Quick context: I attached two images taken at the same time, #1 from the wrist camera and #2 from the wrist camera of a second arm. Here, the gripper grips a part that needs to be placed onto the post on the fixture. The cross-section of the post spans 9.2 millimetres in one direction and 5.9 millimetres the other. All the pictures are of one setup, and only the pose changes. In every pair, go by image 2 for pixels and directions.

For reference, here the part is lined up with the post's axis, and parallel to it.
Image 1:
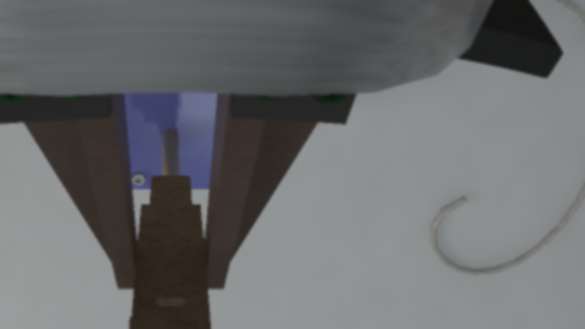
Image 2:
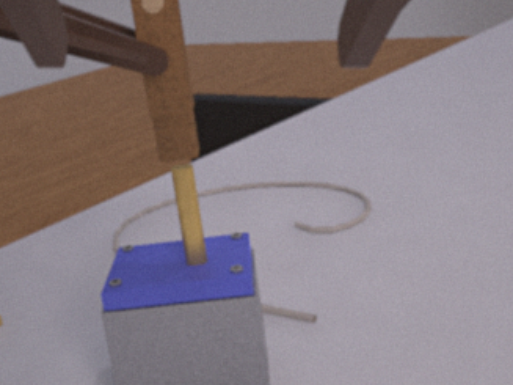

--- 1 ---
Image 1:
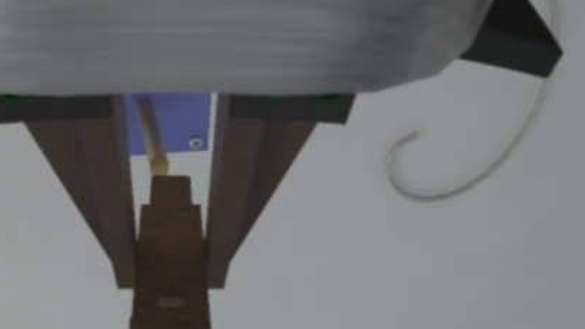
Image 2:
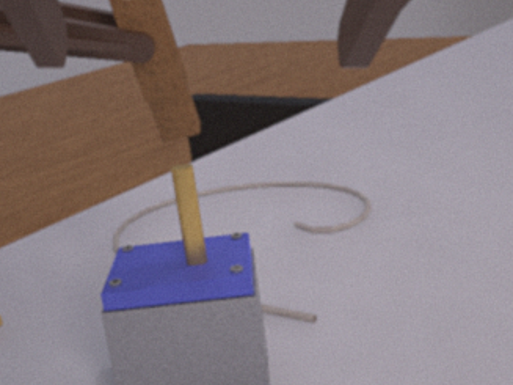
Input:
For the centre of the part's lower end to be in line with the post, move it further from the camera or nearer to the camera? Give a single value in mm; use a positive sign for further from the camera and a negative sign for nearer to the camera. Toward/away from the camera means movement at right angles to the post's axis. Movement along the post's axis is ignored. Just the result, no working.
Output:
-1.3
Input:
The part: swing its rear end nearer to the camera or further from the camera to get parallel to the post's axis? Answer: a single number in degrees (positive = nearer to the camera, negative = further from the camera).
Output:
-7.7
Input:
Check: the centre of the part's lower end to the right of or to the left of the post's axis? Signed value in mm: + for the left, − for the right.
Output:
-2.2
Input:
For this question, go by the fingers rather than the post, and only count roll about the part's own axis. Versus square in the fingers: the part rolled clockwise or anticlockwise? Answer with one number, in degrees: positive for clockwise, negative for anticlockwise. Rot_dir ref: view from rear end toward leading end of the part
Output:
0.0
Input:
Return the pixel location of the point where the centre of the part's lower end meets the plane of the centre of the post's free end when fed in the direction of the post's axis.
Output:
[187, 165]
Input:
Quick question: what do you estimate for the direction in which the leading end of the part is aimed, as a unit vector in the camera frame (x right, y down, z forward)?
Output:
[0.29, 0.88, 0.38]
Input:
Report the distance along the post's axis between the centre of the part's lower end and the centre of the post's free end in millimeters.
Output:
13.8 mm

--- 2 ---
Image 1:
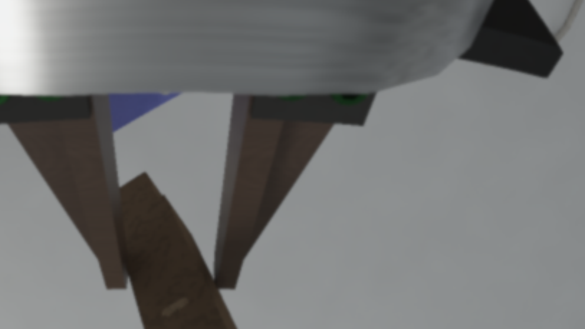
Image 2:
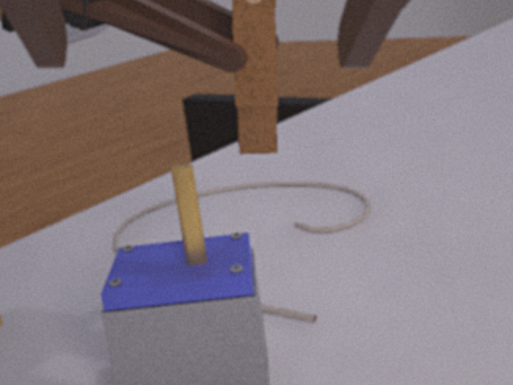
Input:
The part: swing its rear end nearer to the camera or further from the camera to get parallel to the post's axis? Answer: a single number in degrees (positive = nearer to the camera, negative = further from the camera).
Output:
8.9
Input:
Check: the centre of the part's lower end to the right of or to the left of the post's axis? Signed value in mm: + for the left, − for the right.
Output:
-31.6
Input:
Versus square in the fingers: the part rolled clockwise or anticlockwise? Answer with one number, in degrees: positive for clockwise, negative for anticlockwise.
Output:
-29.6
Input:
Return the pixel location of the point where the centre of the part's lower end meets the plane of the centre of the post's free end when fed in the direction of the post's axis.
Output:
[258, 156]
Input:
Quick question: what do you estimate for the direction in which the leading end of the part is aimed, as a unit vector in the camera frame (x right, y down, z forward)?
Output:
[0.04, 0.99, 0.10]
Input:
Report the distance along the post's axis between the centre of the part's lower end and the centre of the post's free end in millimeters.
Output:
1.7 mm

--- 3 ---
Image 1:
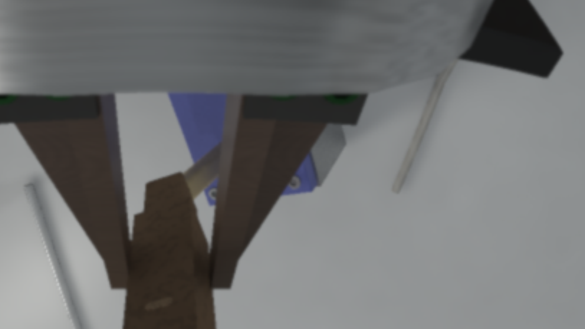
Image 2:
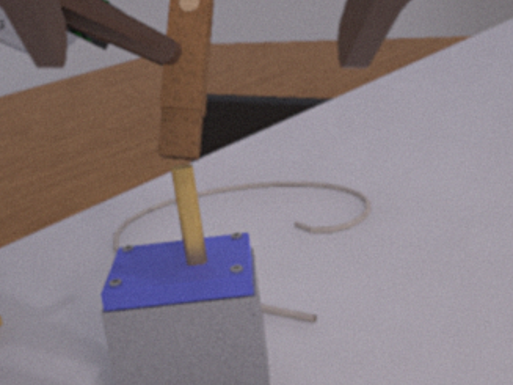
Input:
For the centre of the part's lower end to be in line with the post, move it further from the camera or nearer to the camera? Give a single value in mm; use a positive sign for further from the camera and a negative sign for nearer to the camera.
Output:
1.3
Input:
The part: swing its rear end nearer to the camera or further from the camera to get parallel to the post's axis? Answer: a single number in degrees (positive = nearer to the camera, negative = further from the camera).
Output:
23.0
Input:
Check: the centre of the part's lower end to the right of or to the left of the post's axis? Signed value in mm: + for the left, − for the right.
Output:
0.6
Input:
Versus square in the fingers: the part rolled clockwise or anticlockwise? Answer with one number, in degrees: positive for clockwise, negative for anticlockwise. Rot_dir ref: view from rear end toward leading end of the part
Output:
-20.3
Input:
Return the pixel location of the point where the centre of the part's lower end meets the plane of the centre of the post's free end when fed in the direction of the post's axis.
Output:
[180, 168]
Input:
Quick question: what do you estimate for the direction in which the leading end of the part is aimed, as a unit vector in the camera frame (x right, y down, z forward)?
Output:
[-0.08, 0.98, -0.15]
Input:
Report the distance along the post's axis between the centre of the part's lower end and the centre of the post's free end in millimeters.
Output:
4.4 mm

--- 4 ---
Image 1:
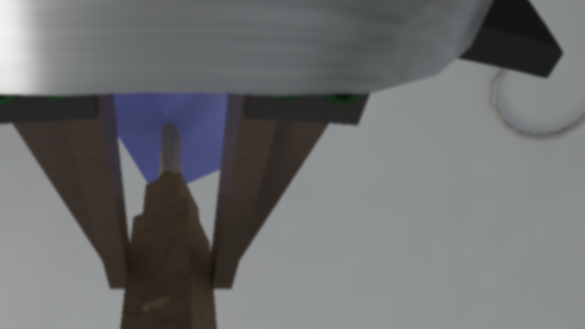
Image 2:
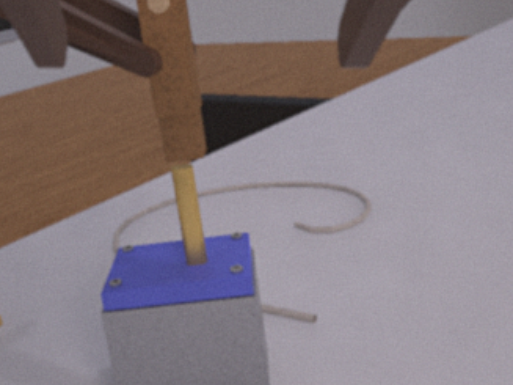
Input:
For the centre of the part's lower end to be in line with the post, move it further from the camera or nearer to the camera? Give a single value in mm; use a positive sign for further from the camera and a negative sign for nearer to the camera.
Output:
0.9
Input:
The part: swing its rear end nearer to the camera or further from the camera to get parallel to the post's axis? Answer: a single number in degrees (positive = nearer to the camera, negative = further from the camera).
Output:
-0.3
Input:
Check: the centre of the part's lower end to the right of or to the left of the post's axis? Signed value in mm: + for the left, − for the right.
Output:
-2.6
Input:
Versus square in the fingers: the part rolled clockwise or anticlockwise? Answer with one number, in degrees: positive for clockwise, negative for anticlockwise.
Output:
-23.8
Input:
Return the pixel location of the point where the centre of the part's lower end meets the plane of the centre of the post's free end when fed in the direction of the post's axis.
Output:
[188, 166]
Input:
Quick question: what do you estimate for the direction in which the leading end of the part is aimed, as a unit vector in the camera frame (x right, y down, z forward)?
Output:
[0.14, 0.96, 0.25]
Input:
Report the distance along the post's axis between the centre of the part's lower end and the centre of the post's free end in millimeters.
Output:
4.5 mm

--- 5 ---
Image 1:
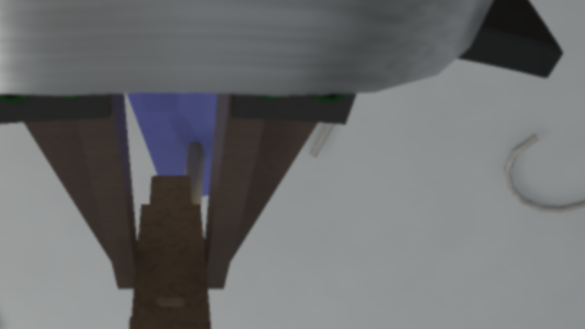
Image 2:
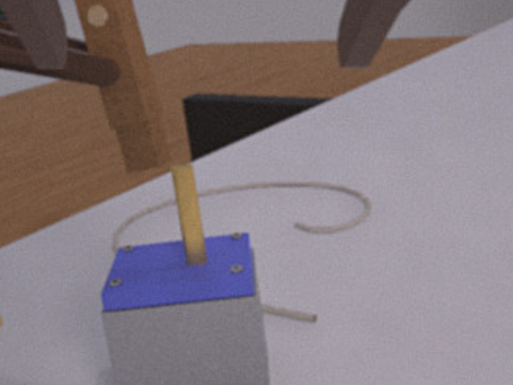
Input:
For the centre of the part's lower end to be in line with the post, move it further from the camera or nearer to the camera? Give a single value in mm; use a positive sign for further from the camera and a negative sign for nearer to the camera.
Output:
0.7
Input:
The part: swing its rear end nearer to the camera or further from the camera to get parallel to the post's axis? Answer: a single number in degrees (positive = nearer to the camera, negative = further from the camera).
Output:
8.2
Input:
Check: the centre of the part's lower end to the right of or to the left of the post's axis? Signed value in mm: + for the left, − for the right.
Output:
12.7
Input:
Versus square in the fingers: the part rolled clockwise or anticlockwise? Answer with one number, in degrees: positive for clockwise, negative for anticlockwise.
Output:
0.0
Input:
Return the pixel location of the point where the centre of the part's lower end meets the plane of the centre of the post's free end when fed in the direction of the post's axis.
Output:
[150, 172]
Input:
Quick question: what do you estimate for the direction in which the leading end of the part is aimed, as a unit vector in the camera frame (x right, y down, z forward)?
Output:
[0.26, 0.96, 0.11]
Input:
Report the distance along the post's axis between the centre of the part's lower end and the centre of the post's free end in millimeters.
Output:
2.5 mm
